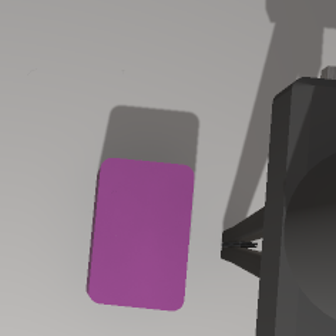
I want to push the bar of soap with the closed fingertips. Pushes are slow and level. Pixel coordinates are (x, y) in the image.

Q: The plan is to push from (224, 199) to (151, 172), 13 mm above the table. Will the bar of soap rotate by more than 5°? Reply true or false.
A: true
